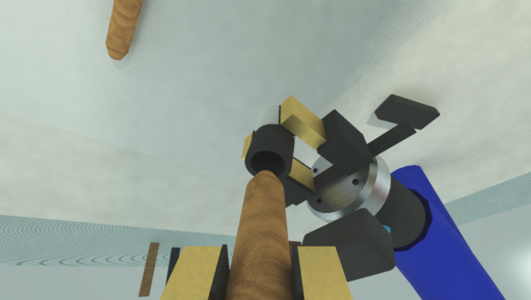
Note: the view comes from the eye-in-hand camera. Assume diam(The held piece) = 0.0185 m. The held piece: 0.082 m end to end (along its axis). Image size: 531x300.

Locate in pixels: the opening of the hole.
(267, 164)
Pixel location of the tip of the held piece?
(265, 179)
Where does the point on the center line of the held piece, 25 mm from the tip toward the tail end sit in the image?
(263, 209)
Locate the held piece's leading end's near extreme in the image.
(267, 170)
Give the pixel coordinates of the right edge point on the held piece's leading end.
(275, 181)
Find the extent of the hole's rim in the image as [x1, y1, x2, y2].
[250, 150, 285, 177]
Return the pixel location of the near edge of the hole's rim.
(271, 151)
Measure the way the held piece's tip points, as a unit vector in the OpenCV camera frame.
[0.00, -0.39, 0.92]
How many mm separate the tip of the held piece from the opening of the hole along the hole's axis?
14.3 mm
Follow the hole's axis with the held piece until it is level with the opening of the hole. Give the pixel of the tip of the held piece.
(269, 162)
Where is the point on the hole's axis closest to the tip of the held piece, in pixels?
(263, 182)
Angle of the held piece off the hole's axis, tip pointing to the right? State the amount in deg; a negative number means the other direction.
-5.5
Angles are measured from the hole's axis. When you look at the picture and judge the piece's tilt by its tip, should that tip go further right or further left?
The tip should go further right.
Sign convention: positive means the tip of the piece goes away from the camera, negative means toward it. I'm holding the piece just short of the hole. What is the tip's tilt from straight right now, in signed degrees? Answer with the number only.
16.0
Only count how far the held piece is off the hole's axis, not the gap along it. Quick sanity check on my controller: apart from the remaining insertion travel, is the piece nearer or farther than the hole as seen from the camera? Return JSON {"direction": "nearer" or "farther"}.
{"direction": "nearer"}
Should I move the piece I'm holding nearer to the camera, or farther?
I should move it farther.
